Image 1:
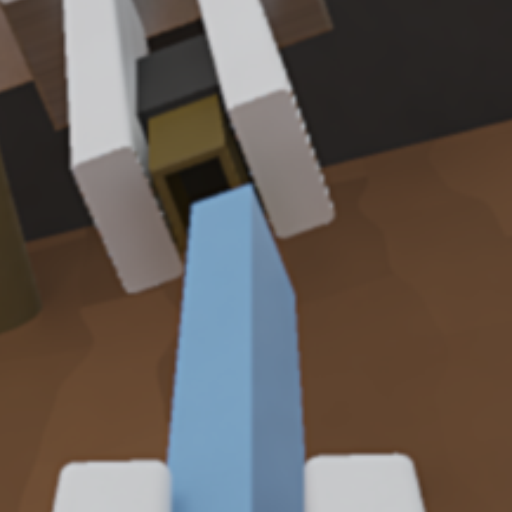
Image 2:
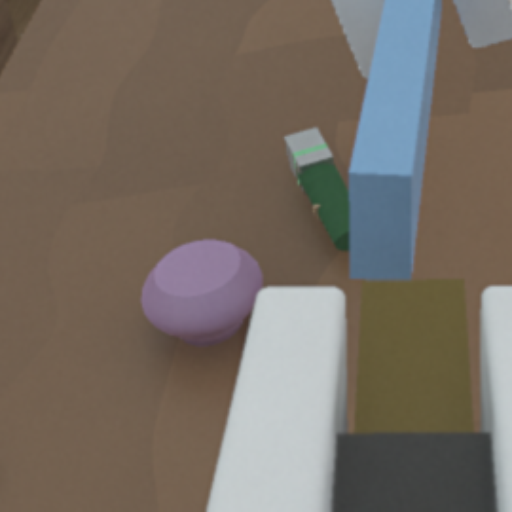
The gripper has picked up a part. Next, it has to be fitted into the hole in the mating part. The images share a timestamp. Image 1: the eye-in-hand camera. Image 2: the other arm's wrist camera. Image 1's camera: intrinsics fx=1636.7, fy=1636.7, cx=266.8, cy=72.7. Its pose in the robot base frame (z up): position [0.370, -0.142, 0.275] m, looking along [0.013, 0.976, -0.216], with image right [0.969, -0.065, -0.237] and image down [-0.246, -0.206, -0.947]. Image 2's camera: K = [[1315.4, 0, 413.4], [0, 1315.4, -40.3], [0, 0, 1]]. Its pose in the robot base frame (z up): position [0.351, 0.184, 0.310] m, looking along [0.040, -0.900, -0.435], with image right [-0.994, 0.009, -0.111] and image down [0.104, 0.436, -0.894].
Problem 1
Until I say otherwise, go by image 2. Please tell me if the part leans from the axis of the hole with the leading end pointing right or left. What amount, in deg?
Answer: Left, 4°

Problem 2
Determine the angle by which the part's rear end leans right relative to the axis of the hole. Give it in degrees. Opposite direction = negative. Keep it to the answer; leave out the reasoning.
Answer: 4
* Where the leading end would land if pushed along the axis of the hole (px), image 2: (376, 335)
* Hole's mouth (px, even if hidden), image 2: (413, 347)
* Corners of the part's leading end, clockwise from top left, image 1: (192, 204), (250, 184), (294, 293), (237, 313)
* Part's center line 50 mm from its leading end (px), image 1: (241, 449)
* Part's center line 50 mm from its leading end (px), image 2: (409, 44)

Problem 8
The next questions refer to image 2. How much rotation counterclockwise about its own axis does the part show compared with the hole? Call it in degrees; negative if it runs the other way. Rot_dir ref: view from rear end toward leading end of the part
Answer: 1

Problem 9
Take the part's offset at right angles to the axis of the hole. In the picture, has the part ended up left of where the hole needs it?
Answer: Yes

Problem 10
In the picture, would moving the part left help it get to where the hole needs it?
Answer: No
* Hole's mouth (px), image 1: (211, 217)
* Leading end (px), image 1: (243, 249)
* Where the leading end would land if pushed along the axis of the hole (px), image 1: (234, 196)
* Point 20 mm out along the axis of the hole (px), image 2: (413, 240)
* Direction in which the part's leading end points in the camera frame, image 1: [-0.01, -0.28, 0.96]
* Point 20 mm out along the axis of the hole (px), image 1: (218, 271)

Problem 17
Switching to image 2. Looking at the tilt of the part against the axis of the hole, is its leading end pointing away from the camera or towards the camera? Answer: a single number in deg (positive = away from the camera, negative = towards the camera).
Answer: 0
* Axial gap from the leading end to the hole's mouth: 2.0 cm

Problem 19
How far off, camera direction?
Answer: 2 mm too close to the camera.

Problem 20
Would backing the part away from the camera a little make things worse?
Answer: No
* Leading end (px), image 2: (380, 227)
